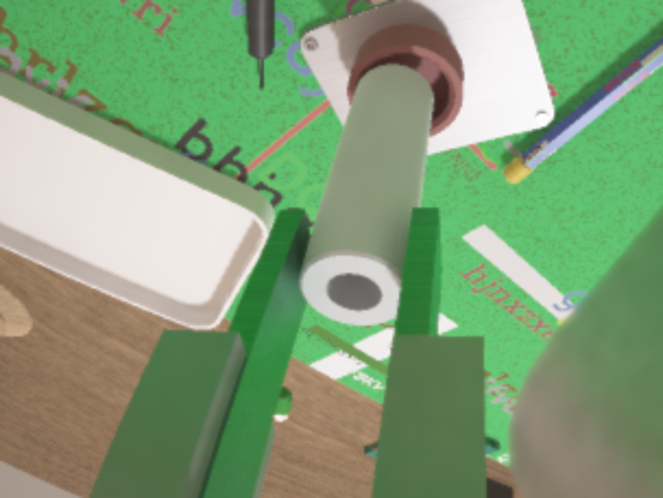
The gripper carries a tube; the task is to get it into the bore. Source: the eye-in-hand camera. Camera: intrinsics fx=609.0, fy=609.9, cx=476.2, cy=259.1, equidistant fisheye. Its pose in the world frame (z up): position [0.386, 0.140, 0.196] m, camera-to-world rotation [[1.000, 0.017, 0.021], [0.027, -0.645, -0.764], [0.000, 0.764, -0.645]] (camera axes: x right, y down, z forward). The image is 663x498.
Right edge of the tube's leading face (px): [433, 105]

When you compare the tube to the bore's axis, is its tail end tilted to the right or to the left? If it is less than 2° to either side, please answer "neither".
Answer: neither

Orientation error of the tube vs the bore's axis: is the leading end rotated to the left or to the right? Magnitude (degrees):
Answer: 1° right
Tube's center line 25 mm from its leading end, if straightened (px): [386, 141]
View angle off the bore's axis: 35°
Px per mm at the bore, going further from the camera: 2.2
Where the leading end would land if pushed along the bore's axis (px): [394, 95]

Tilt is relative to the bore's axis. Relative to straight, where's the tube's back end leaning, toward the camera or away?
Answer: It's leaning toward the camera.

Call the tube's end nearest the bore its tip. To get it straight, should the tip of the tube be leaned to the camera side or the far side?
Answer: Lean it 3° to the camera side.

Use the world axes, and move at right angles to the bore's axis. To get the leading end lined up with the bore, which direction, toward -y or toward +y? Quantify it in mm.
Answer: 0 mm
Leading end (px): [394, 98]

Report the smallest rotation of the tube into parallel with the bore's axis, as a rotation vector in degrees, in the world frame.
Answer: [3, 1, 0]

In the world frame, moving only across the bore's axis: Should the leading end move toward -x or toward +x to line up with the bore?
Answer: +x

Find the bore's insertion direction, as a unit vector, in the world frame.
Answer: [0.00, 0.00, -1.00]
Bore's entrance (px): [404, 95]

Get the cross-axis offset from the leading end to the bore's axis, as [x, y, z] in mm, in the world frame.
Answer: [3.7, 0.2, 0.0]
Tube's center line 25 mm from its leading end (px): [385, 137]
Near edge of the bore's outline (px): [411, 57]
